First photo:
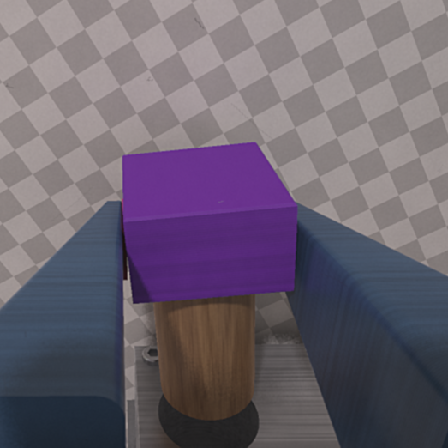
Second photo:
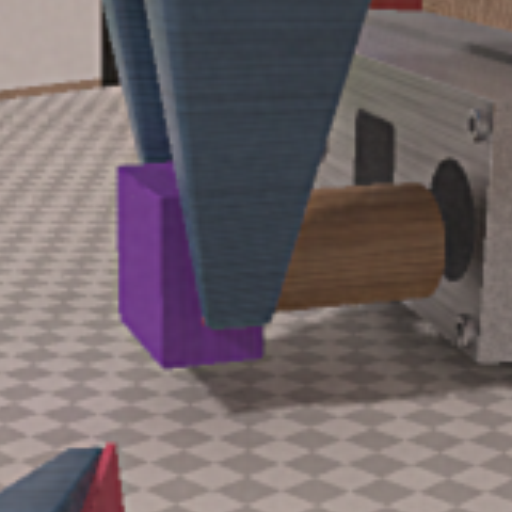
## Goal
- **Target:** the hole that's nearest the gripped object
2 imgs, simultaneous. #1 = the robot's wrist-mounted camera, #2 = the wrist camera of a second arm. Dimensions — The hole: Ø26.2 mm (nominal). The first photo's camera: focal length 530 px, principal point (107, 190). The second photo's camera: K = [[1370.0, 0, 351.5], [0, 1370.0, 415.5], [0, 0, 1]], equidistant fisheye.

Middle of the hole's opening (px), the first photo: (207, 413)
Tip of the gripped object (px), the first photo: (207, 382)
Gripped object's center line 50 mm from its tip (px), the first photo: (199, 217)
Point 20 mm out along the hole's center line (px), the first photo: (212, 356)
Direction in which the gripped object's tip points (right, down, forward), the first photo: [0.12, 0.89, 0.44]
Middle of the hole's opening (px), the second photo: (450, 219)
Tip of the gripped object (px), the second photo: (418, 240)
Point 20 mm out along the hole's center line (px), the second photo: (359, 223)
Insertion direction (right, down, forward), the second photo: [0.95, -0.08, 0.31]
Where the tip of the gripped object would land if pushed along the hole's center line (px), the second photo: (449, 239)
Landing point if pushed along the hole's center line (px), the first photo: (205, 400)
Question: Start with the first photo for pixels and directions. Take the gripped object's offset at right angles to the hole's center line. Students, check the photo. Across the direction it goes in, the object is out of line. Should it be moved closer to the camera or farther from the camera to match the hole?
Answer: Closer
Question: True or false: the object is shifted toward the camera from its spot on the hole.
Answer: False
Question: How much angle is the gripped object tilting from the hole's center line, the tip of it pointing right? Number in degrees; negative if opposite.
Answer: 5
